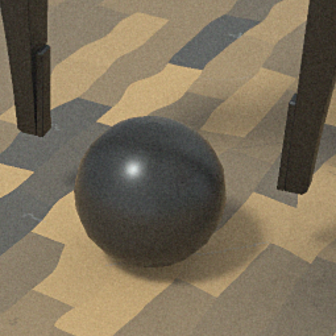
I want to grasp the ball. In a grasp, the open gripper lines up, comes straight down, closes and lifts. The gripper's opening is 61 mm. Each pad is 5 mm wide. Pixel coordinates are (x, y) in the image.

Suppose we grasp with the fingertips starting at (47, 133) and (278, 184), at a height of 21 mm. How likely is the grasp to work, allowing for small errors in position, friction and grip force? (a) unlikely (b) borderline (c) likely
b
